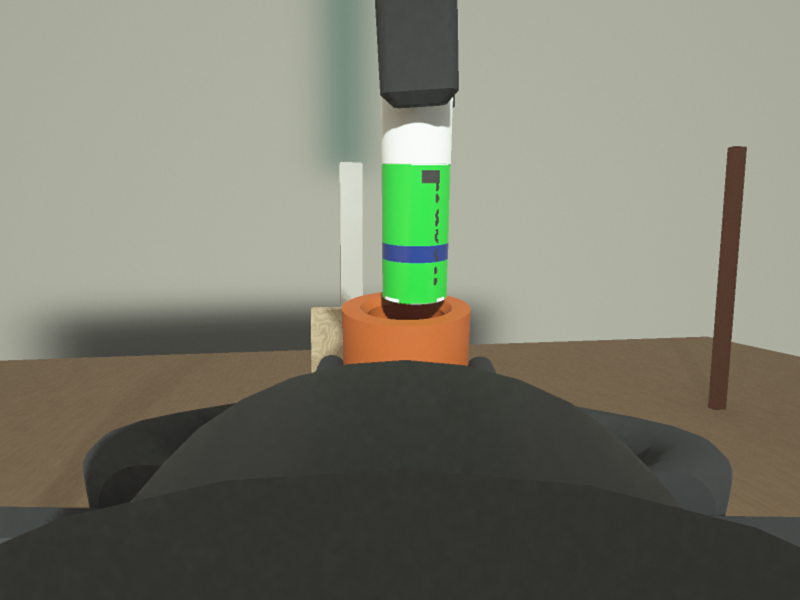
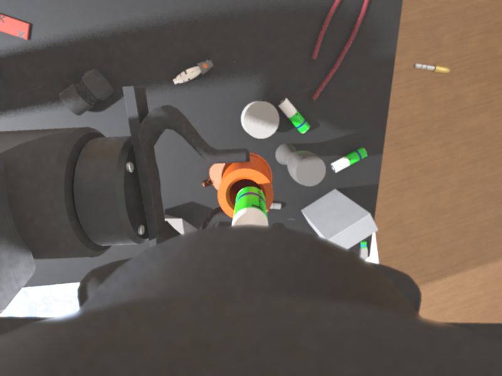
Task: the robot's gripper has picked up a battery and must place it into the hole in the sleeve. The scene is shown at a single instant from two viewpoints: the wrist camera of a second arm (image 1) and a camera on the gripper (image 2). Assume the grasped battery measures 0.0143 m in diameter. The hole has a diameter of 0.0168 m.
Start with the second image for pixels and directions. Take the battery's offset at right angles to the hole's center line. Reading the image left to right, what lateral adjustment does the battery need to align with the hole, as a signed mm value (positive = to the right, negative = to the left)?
-2.6 mm
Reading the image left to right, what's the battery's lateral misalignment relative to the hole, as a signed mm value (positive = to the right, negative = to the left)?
+2.6 mm
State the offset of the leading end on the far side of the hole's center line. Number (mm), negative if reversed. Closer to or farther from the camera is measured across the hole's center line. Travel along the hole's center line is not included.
1.6
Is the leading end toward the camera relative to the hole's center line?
No
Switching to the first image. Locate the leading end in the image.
(414, 296)
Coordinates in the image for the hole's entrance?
(406, 306)
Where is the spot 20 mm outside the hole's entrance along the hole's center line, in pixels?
(406, 213)
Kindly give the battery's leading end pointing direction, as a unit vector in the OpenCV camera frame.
[0.00, 0.97, 0.26]
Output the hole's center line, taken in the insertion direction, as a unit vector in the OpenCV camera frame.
[0.00, 0.97, 0.26]
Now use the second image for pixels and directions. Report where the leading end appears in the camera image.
(250, 200)
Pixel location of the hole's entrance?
(245, 195)
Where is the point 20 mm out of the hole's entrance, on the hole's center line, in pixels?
(244, 210)
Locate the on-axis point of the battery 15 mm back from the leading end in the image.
(250, 211)
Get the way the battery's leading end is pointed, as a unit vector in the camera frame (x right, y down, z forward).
[0.00, -0.30, 0.95]
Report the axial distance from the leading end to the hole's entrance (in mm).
1.5
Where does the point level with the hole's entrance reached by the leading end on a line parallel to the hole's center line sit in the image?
(250, 199)
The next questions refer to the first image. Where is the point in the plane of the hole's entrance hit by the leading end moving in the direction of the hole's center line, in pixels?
(414, 303)
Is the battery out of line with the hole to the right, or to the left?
right
